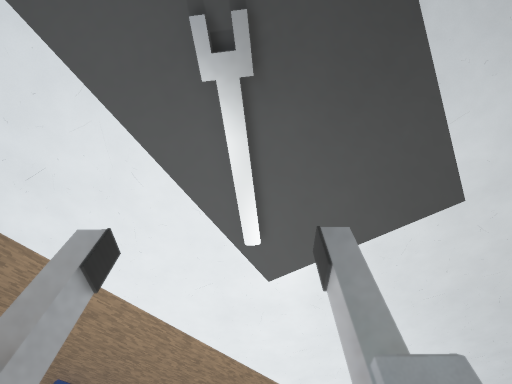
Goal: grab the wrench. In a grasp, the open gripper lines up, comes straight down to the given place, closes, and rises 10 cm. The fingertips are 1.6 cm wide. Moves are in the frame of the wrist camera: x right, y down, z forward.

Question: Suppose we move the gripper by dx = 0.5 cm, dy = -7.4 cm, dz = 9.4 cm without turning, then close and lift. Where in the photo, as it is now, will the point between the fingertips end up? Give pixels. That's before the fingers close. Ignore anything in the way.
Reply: (239, 130)

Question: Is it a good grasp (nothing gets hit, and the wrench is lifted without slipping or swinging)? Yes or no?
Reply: Yes
